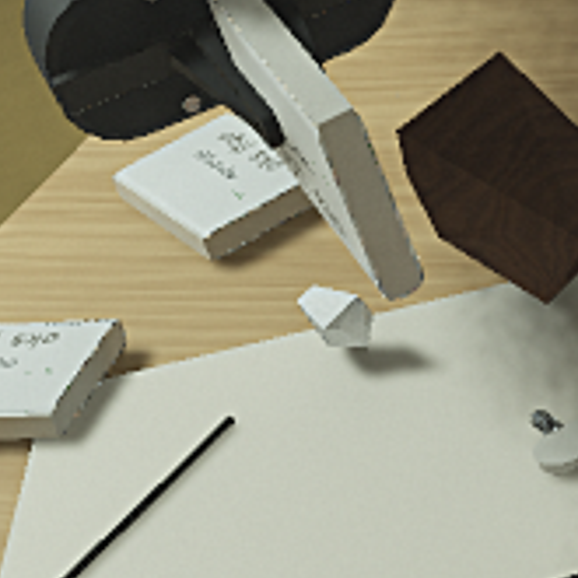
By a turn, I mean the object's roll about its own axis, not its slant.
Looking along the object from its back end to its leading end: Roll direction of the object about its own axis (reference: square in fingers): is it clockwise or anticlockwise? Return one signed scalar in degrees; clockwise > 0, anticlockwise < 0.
4
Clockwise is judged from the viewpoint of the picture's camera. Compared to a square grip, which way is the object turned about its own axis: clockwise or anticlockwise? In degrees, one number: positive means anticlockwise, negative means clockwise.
4
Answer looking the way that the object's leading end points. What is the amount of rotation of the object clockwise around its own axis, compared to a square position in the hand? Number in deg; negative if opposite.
4
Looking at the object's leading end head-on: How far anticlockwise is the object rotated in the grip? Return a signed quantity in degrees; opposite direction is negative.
4
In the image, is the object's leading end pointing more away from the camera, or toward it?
toward
